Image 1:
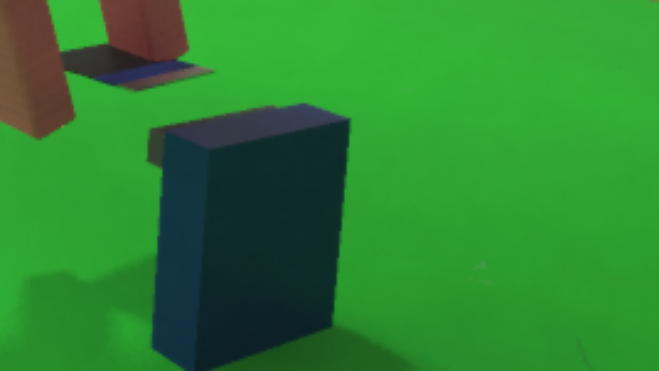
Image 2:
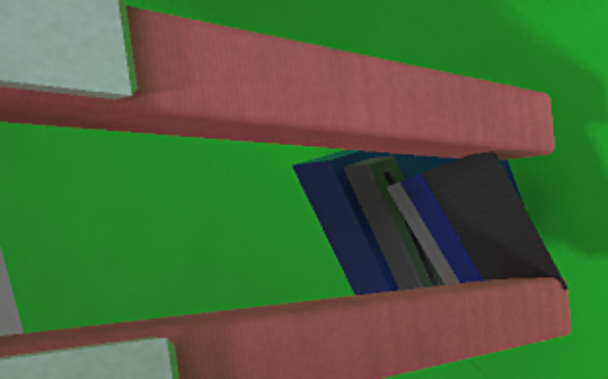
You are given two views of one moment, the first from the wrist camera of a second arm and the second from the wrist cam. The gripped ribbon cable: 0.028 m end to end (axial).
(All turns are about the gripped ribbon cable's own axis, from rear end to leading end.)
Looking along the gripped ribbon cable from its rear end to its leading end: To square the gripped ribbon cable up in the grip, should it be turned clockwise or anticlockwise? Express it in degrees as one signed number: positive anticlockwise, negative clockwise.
-21

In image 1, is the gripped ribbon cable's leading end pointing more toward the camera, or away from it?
Toward
